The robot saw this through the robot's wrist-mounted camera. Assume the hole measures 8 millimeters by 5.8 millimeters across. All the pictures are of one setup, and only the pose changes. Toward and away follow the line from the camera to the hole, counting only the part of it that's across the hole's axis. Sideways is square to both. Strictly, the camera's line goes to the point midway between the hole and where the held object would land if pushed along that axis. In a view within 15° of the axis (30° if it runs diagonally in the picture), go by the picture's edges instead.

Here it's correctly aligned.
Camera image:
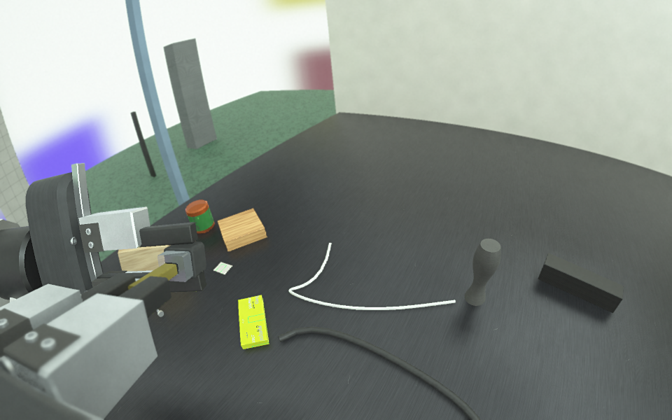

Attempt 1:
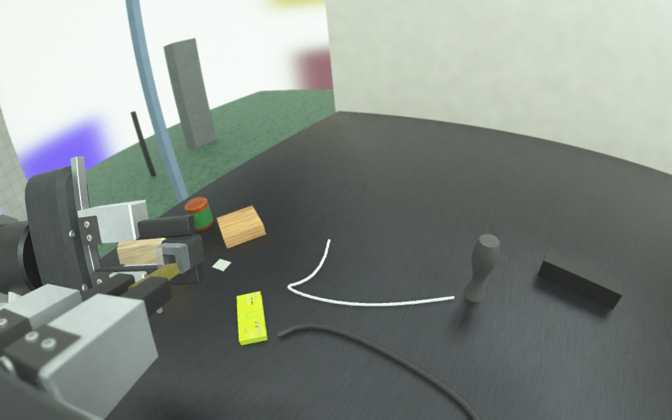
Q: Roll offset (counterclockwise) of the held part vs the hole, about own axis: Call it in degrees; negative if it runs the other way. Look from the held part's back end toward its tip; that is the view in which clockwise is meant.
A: +11
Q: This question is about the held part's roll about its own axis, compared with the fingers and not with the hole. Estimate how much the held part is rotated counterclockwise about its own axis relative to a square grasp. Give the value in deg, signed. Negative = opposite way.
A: +11
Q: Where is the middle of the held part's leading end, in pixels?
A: [172, 269]
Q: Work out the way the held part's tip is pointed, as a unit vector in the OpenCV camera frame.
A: [0.04, -0.15, 0.99]

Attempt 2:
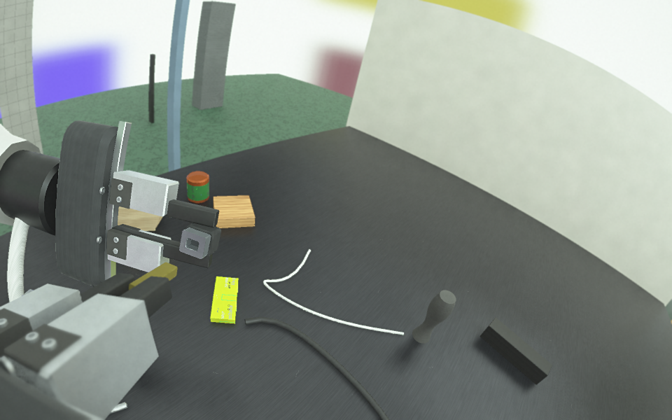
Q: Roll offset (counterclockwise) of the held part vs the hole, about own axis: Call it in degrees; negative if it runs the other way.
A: 0
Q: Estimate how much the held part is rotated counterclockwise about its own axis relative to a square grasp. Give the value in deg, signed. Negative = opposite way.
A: -18
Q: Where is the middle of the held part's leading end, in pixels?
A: [170, 269]
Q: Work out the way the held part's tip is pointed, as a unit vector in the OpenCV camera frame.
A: [0.00, -0.14, 0.99]

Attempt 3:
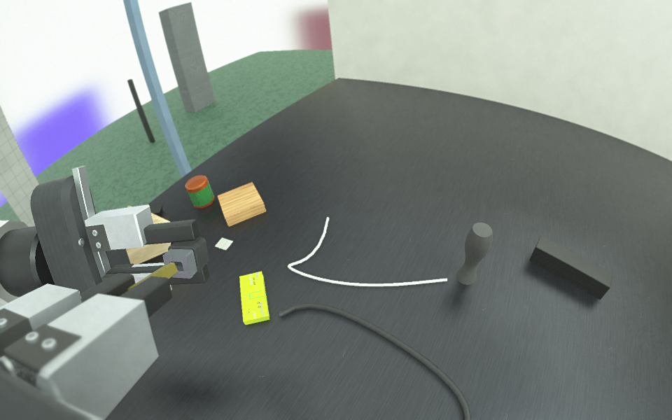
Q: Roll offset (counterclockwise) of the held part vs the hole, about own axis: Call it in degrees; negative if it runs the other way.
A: +19
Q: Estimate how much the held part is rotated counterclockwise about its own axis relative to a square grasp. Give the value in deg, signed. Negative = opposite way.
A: +19
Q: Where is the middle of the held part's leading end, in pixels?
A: [170, 269]
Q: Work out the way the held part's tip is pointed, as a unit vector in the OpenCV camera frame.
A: [0.00, -0.14, 0.99]

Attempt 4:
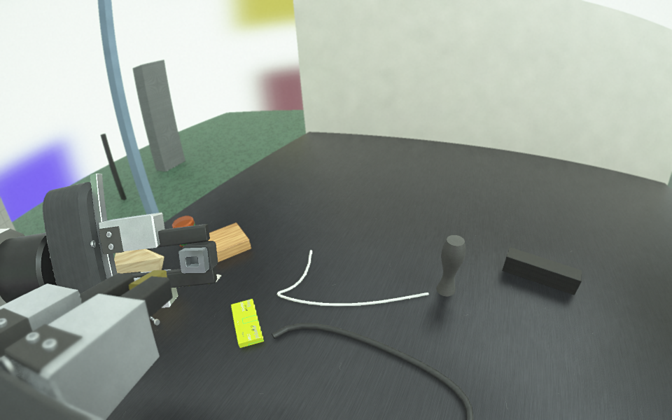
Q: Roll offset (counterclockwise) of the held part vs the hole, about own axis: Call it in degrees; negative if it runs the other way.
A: -1
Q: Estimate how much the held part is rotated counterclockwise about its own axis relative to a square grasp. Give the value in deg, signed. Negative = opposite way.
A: +1
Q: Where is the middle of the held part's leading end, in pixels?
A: [159, 275]
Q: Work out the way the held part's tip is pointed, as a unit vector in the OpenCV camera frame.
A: [-0.24, 0.00, 0.97]
